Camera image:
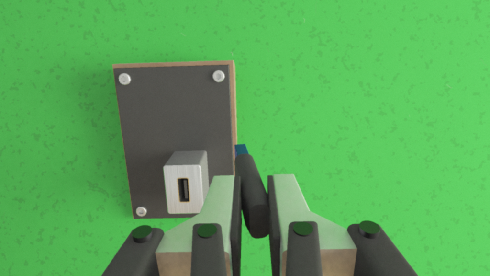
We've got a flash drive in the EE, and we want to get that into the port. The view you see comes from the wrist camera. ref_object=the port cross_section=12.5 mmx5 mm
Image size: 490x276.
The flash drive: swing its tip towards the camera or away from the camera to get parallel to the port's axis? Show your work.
Tip at (240, 157)
30 mm back along its center line: (251, 194)
If it were straight, that would be at (237, 187)
The difference has a component of 3.2 px away from the camera
At about 2.84 px/mm, that's 3.2 / 2.84 = 1.1 mm
Its back end leans asin(1.1 / 30) = 2° that way, so its tip points towards the camera
Answer: Away
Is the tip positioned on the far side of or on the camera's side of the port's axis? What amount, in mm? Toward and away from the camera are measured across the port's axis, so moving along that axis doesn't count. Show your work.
Tip at (240, 157), port at (183, 190)
Gap along the axis ≈ 19.4 mm
Pushed straight in, it lands at (241, 143)
Its miss has a component of 61.2 px towards the camera
Scale that way ≈ 1.95 px/mm
Offset = 61.2 / 1.95 = 31.4 mm
Answer: 31.4 mm to the camera's side
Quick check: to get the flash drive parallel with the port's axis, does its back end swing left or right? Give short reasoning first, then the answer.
Tip at (240, 157)
30 mm back along its center line: (251, 194)
If it were straight, that would be at (237, 187)
The difference has a component of 15.6 px right
At about 3.04 px/mm, that's 15.6 / 3.04 = 5.1 mm
Its back end leans asin(5.1 / 30) = 10° that way, so its tip points left
Answer: Left
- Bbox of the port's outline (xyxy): [177, 178, 189, 201]
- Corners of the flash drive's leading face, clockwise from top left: (234, 144), (245, 143), (246, 170), (235, 170)
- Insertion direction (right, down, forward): [0.01, -0.27, 0.96]
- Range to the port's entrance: 16.6 cm
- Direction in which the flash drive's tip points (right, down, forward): [-0.14, -0.35, 0.93]
